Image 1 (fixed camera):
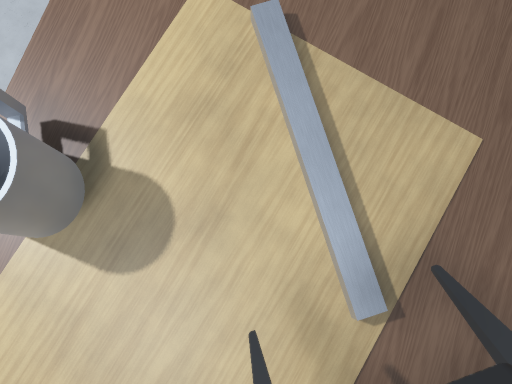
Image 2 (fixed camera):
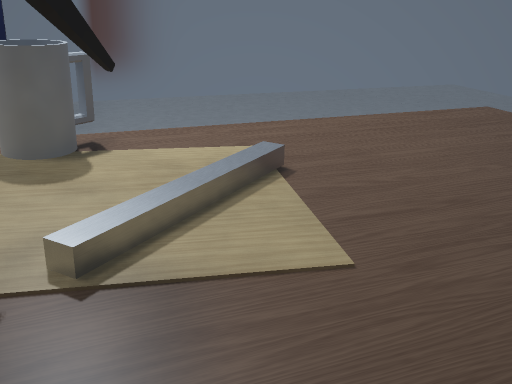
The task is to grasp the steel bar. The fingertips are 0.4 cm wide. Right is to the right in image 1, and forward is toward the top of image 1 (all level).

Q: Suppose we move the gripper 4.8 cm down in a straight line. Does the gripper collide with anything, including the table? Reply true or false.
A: false
